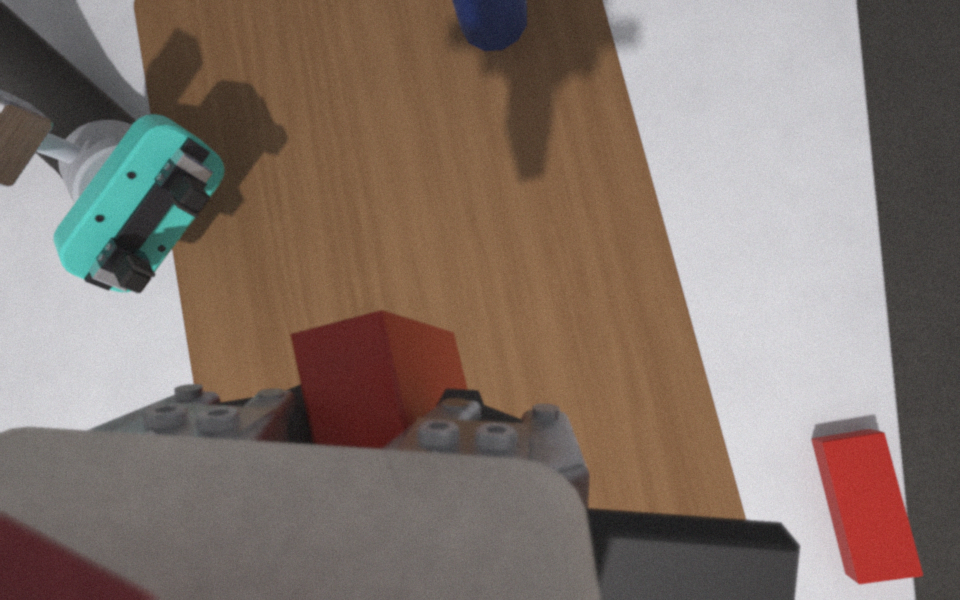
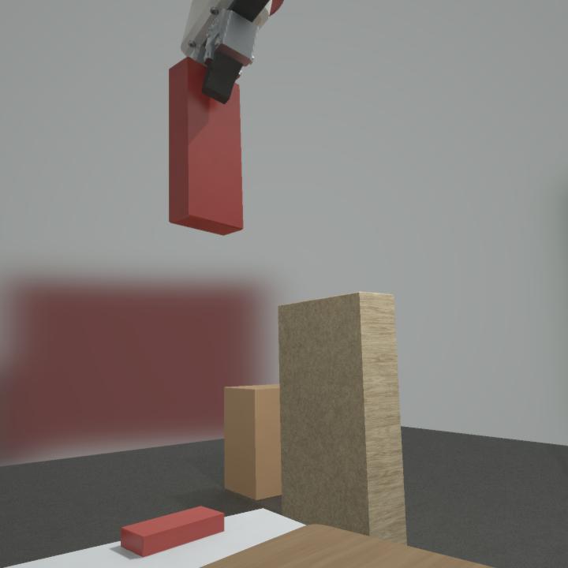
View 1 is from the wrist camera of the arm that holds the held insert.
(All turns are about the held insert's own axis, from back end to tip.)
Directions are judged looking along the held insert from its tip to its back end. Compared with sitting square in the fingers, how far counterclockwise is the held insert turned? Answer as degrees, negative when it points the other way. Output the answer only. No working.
-17

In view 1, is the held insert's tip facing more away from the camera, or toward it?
Away

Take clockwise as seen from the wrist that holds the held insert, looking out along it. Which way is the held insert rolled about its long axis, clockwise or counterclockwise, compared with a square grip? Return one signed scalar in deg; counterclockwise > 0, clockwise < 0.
17

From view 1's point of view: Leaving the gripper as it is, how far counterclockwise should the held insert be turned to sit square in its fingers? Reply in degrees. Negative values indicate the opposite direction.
-17
